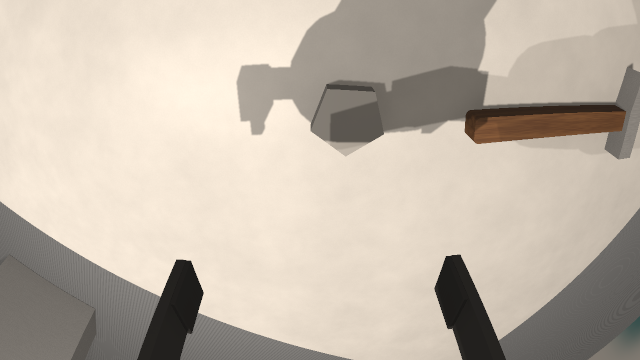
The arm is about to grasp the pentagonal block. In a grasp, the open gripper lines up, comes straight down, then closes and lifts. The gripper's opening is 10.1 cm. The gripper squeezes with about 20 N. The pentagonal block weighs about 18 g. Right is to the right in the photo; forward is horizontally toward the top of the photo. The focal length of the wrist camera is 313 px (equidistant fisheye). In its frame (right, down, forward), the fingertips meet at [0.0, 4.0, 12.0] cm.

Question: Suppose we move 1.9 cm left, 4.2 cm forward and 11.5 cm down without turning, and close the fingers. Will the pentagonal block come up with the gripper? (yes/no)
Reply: no

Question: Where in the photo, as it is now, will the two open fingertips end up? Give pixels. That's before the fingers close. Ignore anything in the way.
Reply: [213, 97] and [365, 92]

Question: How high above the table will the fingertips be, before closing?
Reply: 0.4 cm

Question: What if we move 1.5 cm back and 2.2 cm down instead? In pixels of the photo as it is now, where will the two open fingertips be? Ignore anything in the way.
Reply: [217, 264] and [419, 260]

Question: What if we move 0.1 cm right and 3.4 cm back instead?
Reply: [218, 321] and [423, 317]

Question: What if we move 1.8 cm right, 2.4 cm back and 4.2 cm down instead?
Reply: [259, 249] and [437, 244]

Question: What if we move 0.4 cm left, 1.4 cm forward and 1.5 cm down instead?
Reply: [190, 229] and [428, 225]

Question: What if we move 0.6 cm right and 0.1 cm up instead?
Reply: [210, 280] and [453, 273]

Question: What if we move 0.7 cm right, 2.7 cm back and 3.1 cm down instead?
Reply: [236, 267] and [422, 263]

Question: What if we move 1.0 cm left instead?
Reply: [176, 274] and [415, 274]

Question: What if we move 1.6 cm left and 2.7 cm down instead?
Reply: [183, 234] and [392, 233]
